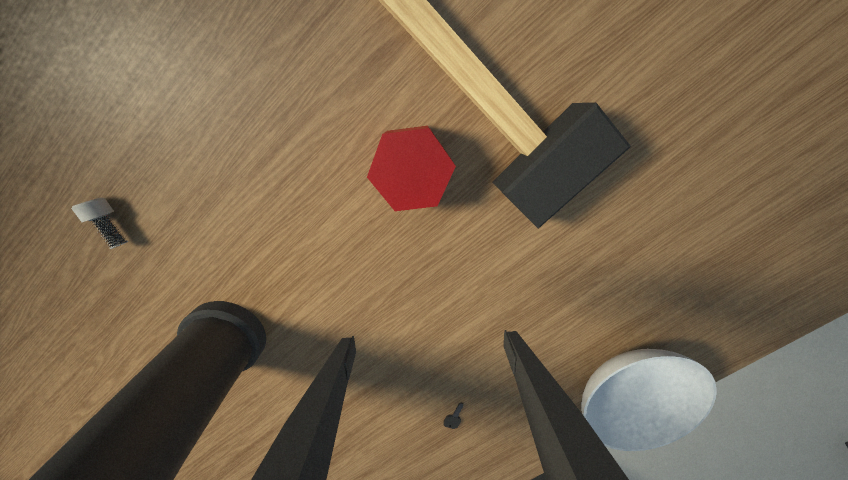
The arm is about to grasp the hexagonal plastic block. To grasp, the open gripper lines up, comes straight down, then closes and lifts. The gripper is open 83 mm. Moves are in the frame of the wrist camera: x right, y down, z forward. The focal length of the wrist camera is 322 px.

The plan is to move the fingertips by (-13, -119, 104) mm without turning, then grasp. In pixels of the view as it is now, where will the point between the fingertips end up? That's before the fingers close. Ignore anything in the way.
(412, 168)

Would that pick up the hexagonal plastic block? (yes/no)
yes

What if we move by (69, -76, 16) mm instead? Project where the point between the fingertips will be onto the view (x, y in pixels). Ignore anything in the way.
(541, 208)

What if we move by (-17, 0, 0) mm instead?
(398, 341)
